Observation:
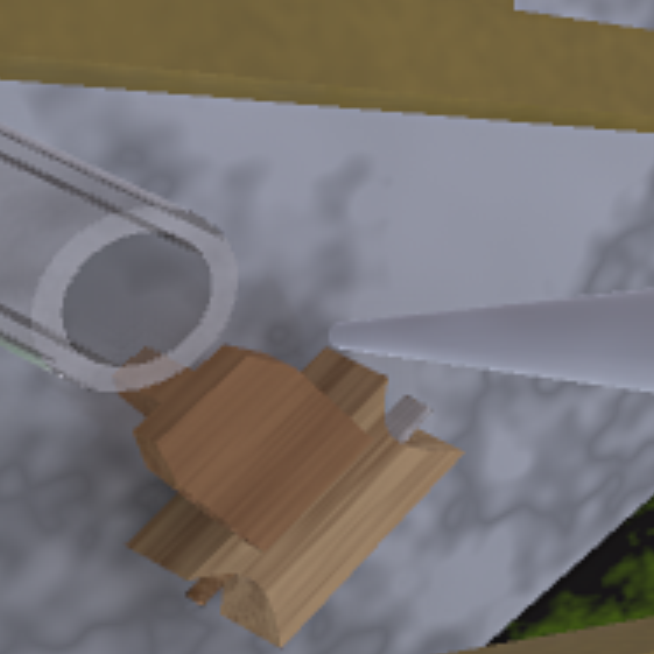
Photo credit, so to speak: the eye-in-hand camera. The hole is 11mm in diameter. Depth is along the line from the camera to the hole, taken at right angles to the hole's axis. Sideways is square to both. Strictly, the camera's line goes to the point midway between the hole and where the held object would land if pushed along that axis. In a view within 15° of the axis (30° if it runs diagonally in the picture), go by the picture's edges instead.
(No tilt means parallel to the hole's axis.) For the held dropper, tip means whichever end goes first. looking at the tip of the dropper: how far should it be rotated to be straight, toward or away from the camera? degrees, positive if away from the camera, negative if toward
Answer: -12°

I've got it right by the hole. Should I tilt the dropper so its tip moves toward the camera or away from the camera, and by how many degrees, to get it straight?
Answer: Tip toward the camera, 12°

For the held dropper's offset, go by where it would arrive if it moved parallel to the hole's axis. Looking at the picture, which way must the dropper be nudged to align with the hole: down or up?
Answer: Down

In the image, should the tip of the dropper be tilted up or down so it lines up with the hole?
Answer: up
